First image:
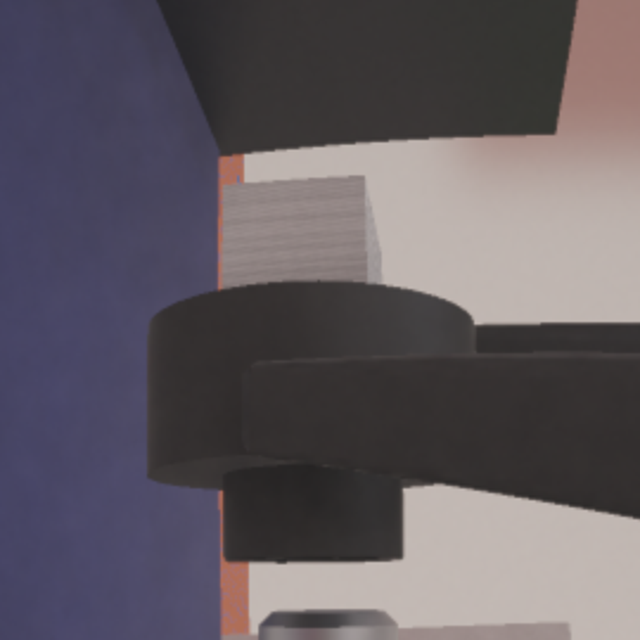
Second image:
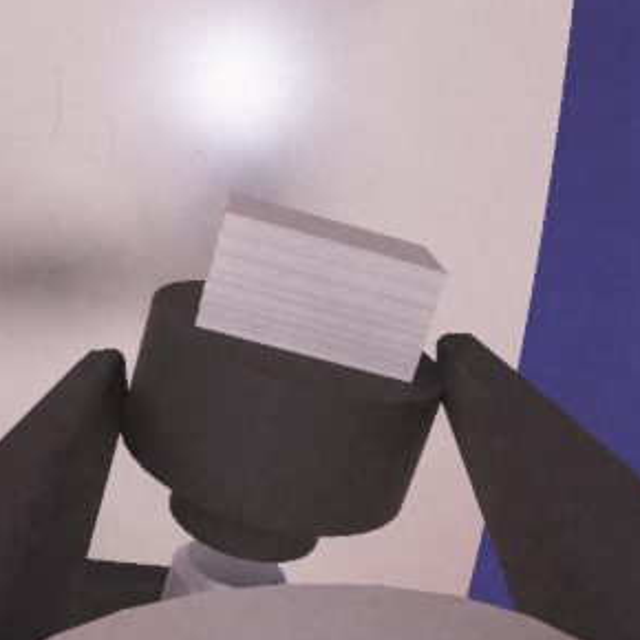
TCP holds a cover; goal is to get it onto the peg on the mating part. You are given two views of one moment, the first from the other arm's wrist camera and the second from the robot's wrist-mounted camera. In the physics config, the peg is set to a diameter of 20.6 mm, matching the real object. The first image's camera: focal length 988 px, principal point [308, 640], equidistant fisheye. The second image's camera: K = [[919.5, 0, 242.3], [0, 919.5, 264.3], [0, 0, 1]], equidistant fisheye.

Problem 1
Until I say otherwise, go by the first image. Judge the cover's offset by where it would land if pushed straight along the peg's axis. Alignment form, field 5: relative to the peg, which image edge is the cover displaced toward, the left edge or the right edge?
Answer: Left edge
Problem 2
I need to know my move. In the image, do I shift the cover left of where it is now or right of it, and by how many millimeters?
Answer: Right of it, 2.0 mm
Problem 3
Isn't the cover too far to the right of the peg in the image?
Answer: No
